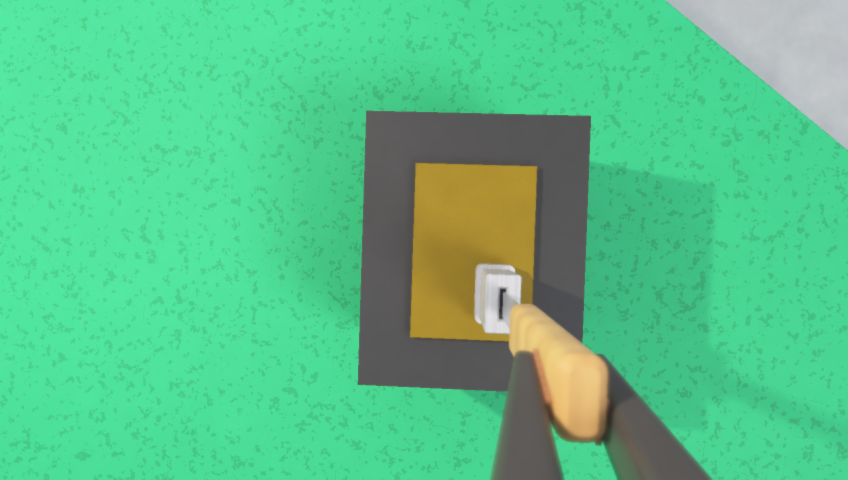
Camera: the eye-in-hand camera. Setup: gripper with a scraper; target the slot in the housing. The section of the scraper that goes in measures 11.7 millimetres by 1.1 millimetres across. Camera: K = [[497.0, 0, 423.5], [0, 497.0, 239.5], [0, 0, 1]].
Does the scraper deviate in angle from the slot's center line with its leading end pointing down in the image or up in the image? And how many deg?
0°

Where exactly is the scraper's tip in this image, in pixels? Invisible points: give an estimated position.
(503, 304)

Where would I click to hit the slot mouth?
(503, 304)

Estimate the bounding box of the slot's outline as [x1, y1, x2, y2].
[499, 288, 506, 320]

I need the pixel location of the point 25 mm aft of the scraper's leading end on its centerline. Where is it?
(511, 313)

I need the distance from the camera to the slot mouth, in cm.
22.0 cm

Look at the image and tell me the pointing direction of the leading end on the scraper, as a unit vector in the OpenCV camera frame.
[0.04, -0.02, 1.00]

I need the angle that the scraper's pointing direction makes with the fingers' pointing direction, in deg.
21

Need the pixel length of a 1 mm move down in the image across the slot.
2.3

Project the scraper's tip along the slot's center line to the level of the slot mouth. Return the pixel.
(503, 304)
